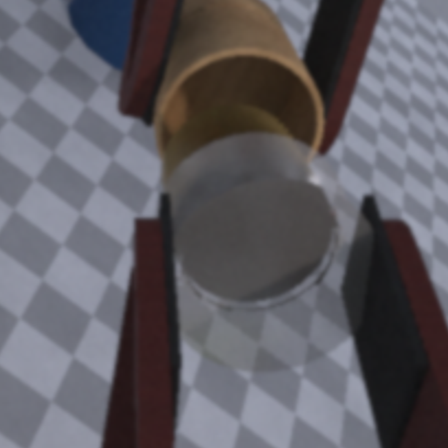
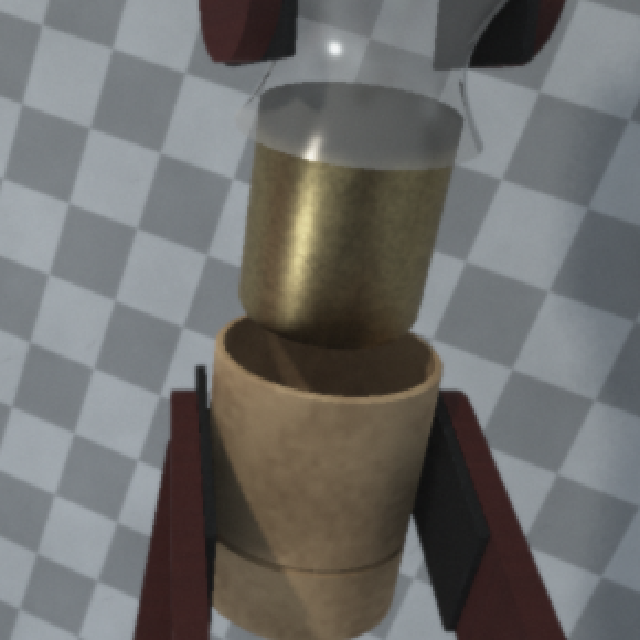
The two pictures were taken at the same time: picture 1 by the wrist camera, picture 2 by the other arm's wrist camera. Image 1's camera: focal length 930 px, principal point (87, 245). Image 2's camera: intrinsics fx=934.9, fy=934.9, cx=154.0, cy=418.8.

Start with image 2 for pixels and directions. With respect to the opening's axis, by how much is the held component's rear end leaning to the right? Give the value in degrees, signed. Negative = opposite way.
1
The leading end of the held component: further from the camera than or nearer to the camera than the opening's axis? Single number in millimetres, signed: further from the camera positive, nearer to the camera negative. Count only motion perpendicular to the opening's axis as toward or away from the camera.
7.2
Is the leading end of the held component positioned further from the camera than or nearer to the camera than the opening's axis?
Further
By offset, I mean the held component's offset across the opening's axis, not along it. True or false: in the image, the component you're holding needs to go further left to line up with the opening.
False
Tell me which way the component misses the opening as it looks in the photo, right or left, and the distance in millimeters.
Left, 1.3 millimeters
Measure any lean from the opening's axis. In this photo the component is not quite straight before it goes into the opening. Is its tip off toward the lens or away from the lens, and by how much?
Away from the lens, 5°
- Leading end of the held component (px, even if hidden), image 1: (228, 168)
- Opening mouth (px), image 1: (239, 129)
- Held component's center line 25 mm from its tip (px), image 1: (246, 216)
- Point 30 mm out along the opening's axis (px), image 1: (259, 196)
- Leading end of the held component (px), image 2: (325, 307)
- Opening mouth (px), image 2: (327, 348)
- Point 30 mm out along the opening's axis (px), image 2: (357, 155)
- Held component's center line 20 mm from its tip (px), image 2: (346, 188)
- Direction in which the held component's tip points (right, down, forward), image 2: [-0.05, 0.83, 0.55]
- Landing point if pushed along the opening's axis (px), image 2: (322, 329)
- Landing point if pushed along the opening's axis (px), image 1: (226, 160)
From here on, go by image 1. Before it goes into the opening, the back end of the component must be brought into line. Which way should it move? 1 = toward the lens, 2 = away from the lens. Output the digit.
2
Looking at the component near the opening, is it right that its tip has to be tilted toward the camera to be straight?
Yes
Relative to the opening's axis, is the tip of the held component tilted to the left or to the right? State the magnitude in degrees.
2 deg left
